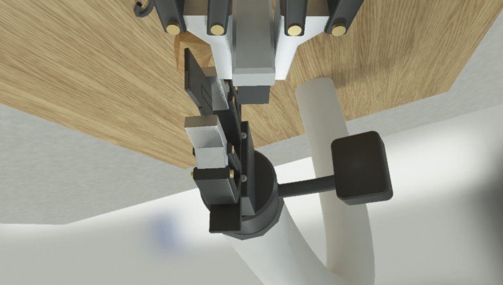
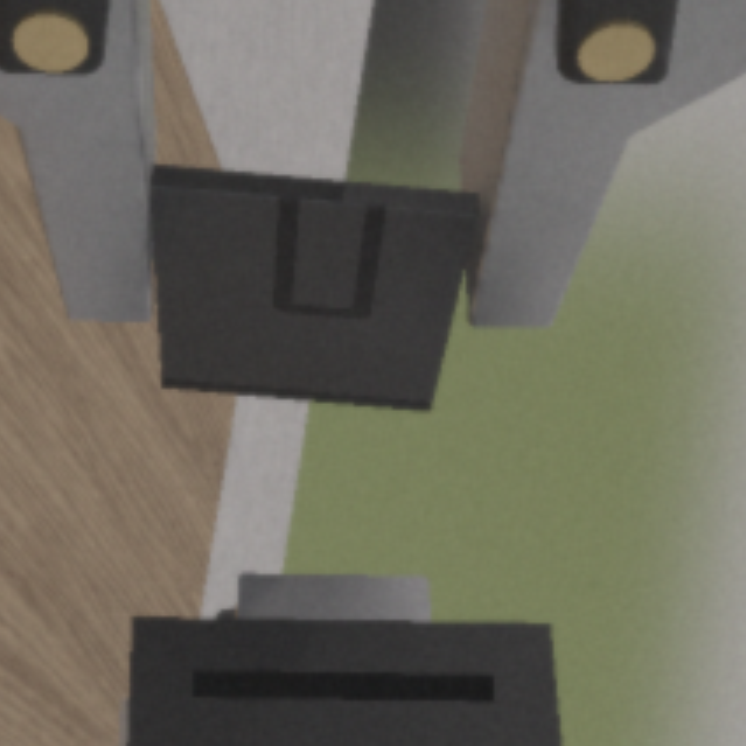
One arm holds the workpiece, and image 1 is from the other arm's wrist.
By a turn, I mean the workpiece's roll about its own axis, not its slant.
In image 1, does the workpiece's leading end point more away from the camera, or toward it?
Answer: Toward
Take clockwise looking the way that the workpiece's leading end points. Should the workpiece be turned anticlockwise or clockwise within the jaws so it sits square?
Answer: Anticlockwise
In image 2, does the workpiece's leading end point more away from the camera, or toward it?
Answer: Away
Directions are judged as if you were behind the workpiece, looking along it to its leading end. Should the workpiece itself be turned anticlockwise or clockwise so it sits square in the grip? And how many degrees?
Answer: Anticlockwise, 5 degrees
